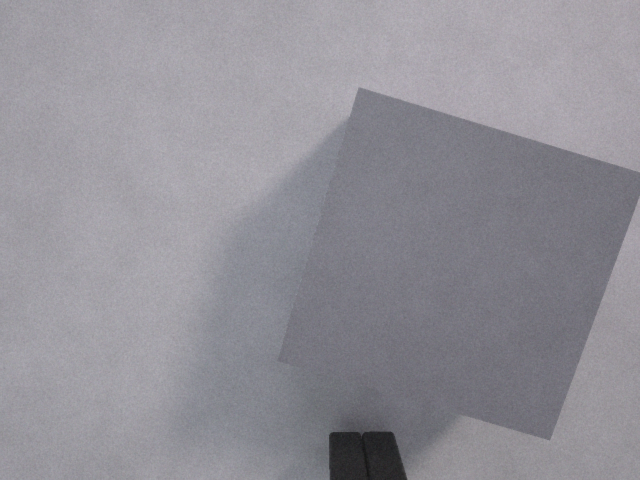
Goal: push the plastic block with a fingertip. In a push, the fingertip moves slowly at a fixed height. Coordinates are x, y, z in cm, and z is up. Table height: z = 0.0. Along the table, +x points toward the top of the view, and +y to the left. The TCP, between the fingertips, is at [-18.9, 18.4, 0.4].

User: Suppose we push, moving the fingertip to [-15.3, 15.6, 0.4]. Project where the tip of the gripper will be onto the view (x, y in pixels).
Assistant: [459, 339]

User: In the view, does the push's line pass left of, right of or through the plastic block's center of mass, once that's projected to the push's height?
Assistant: Right of it

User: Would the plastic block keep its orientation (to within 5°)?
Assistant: No
